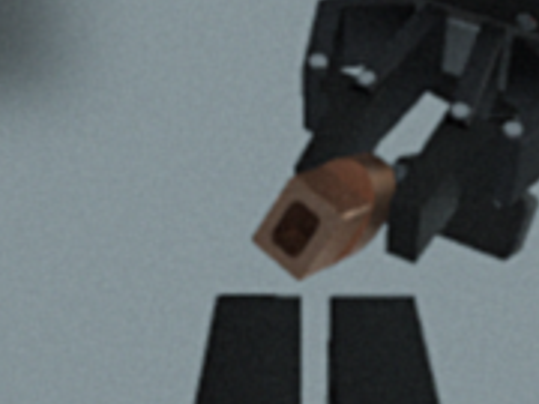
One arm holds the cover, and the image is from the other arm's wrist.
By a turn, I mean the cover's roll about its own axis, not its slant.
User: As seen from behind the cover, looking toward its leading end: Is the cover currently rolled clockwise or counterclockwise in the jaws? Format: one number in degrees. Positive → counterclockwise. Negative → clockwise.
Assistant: 18
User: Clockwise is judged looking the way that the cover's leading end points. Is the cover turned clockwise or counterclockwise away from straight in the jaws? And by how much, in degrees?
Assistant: counterclockwise, 18 deg
